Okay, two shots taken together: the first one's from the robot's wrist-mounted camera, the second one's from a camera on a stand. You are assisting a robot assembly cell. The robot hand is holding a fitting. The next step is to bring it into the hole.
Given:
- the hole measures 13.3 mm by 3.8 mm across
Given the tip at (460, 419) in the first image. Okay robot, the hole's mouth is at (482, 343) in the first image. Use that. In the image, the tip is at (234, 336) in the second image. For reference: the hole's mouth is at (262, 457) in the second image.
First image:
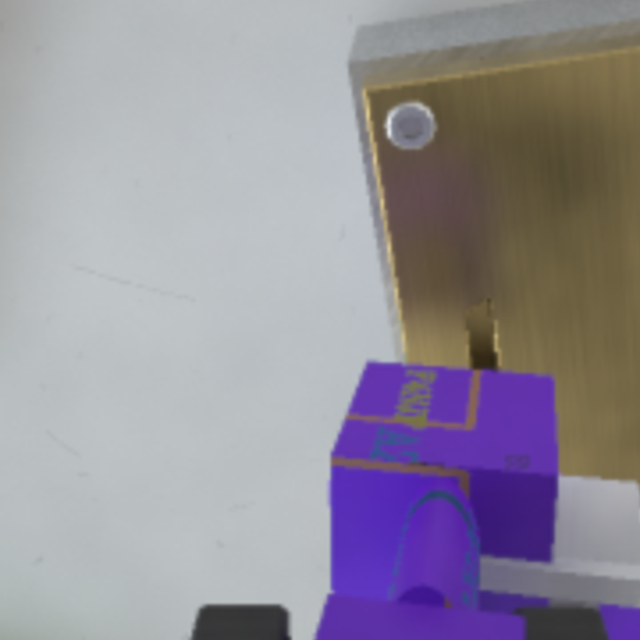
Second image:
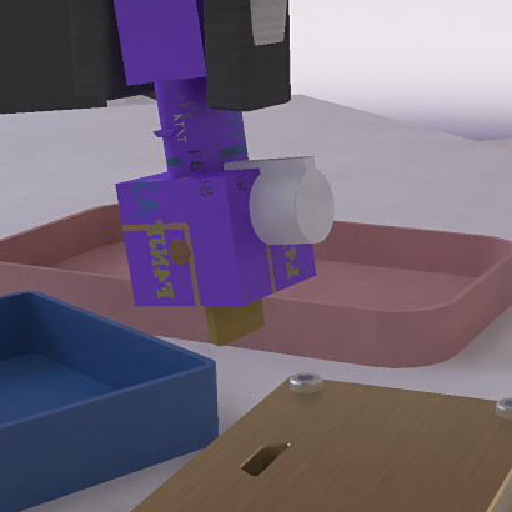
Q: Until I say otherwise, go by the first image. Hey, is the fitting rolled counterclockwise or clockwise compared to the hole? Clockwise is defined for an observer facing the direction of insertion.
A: Clockwise

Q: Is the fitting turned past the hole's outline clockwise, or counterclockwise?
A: clockwise

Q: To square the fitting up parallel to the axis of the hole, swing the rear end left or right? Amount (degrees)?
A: Right, 8°

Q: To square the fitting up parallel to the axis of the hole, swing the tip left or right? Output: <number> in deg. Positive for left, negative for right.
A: 8

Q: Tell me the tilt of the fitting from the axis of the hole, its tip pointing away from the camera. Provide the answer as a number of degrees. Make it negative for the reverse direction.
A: 3

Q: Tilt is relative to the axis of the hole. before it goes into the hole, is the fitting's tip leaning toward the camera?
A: no
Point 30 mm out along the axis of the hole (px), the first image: (509, 467)
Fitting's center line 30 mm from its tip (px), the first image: (435, 592)
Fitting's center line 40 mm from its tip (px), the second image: (196, 79)
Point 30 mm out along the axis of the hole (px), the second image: (257, 278)
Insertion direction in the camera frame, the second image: [-0.01, 0.95, 0.31]
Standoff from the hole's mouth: 20.0 mm
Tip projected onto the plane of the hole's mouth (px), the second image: (238, 452)
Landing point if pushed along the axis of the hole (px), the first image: (449, 344)
